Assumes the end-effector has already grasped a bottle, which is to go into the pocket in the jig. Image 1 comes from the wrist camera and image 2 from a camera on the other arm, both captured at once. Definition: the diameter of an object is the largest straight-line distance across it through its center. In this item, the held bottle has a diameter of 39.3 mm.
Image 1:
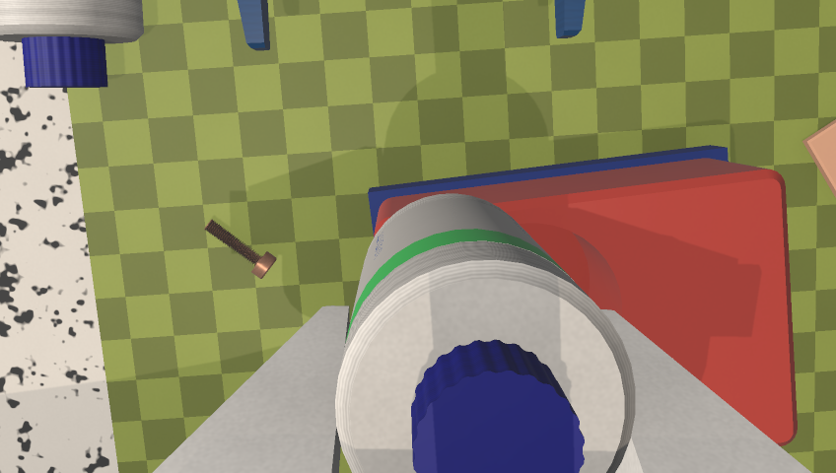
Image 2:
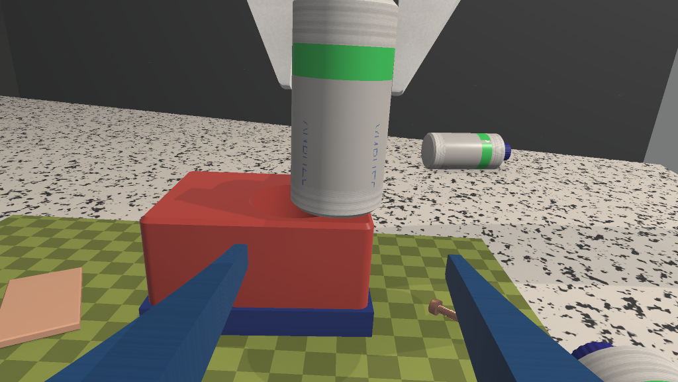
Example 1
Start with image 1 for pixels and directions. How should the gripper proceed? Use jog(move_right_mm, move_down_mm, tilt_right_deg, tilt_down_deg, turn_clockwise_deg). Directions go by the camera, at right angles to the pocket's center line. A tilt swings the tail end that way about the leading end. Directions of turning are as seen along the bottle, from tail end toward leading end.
jog(18.8, 9.5, 0, 0, 0)
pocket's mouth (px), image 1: (529, 315)
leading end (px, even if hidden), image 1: (449, 279)
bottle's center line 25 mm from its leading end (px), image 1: (457, 306)
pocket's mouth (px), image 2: (296, 199)
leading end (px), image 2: (335, 202)
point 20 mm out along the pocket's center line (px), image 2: (297, 157)
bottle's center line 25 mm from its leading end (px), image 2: (338, 145)
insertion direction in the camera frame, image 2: [-0.05, 0.94, 0.33]
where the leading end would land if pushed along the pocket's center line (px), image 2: (335, 210)
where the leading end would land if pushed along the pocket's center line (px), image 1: (448, 275)
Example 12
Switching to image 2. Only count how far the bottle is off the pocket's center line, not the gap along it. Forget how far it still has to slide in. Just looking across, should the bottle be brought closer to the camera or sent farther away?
farther away
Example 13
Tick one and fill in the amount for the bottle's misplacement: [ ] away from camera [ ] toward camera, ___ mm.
Toward camera, 11.7 mm
